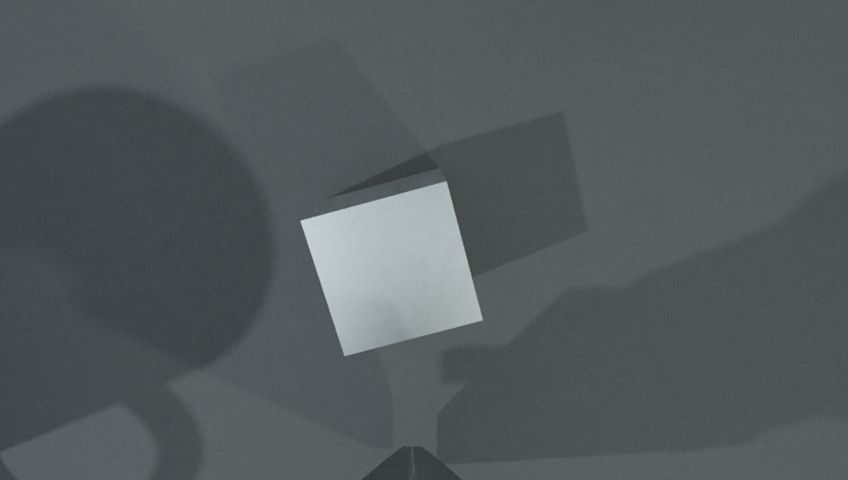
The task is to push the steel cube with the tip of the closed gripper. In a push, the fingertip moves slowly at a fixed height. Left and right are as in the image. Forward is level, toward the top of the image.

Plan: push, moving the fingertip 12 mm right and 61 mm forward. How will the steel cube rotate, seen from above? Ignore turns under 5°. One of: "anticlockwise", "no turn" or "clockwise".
anticlockwise

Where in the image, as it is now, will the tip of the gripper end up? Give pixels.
(454, 273)

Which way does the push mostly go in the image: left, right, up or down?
up

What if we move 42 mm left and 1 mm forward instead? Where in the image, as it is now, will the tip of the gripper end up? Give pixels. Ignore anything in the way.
(270, 470)

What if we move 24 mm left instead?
(332, 471)
